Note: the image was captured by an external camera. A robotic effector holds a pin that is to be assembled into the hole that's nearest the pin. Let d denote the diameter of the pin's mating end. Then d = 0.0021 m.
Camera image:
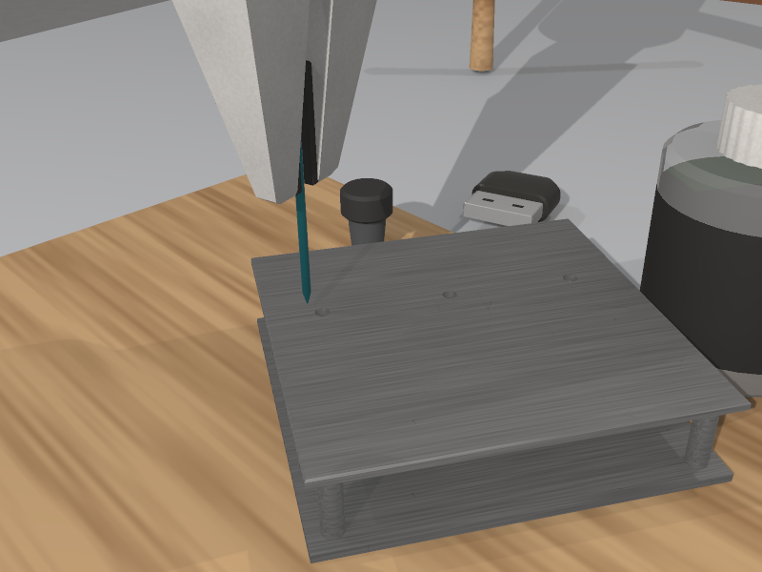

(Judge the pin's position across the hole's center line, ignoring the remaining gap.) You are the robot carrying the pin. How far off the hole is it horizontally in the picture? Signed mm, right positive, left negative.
-3.4 mm
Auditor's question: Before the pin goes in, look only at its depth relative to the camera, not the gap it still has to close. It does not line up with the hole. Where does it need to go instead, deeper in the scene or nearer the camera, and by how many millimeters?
Nearer the camera, 1.1 mm
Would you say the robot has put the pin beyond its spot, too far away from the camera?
Yes
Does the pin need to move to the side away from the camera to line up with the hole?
No
